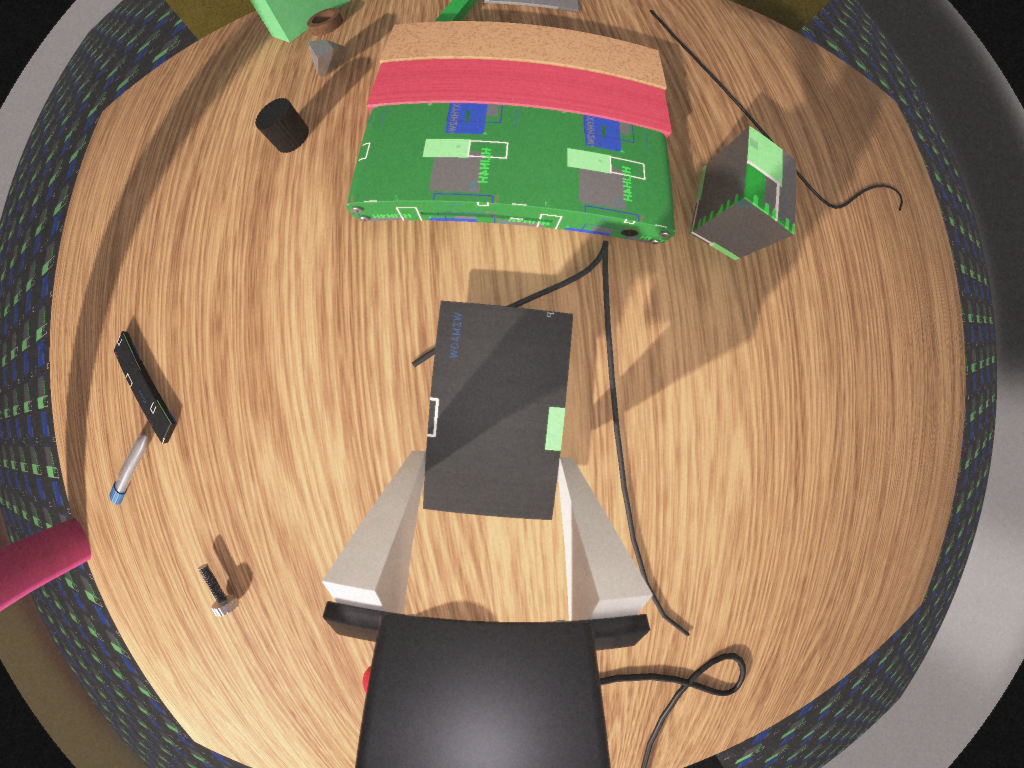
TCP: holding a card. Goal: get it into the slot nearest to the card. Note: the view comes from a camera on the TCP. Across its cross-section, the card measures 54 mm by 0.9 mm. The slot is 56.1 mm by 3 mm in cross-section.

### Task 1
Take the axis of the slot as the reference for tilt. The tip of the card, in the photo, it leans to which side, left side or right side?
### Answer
right
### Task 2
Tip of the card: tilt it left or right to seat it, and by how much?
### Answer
Left by 2°
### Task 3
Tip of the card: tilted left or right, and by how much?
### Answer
Right by 2°
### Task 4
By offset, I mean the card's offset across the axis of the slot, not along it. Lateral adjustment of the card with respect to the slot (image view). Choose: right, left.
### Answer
Left
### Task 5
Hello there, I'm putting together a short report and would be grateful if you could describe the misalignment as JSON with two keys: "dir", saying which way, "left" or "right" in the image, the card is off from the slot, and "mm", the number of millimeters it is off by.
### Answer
{"dir": "right", "mm": 11}
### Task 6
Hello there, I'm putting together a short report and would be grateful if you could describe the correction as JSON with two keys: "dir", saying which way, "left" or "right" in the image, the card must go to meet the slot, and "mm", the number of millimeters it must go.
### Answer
{"dir": "left", "mm": 11}
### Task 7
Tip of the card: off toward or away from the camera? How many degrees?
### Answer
Away, 2°
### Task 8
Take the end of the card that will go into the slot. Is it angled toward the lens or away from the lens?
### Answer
Away from the lens
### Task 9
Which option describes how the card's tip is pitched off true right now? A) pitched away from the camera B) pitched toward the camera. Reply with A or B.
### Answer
A
